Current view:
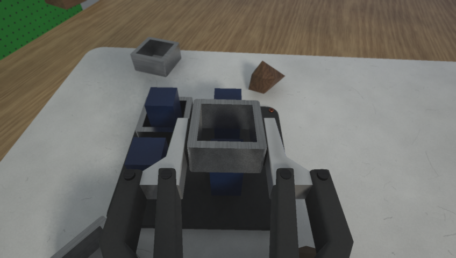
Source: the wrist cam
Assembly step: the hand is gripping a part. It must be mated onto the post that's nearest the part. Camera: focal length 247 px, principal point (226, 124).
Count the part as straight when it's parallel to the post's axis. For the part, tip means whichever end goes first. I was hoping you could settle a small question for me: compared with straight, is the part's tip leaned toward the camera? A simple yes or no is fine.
Yes

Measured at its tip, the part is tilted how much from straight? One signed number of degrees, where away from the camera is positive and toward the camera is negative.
-6°
